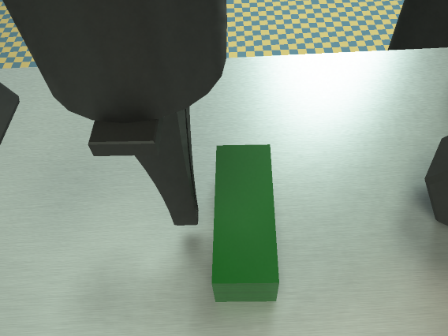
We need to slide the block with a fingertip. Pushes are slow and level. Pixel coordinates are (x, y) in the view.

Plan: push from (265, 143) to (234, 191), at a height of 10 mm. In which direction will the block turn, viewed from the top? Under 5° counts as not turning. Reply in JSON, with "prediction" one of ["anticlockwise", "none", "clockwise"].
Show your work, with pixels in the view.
In the view, it goes mostly down.
The center of mass is at (244, 218).
The push's line passes left of the center of mass.
Pushing down, left of the center of mass, turns it counterclockwise.
Answer: {"prediction": "anticlockwise"}
